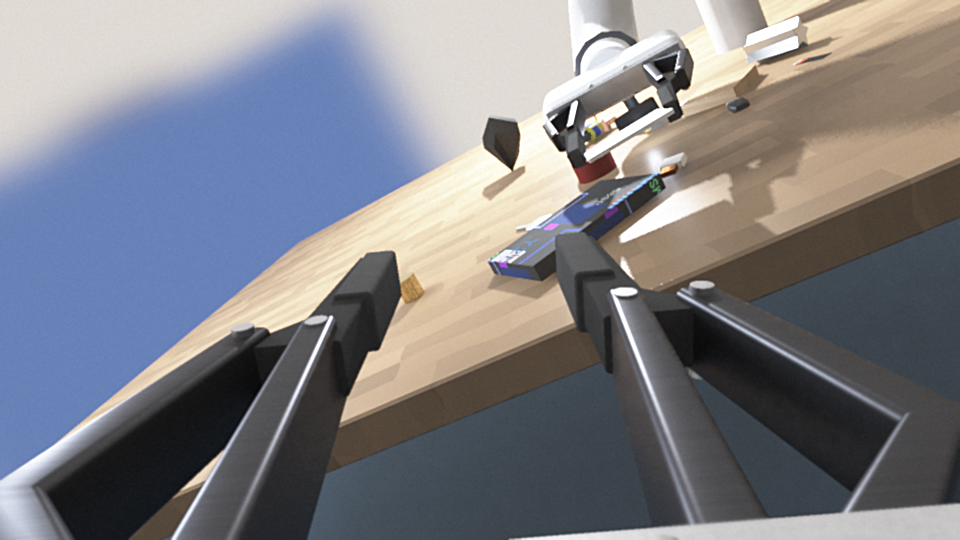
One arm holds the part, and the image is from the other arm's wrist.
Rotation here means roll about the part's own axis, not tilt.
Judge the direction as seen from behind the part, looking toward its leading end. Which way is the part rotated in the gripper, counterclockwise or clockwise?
clockwise
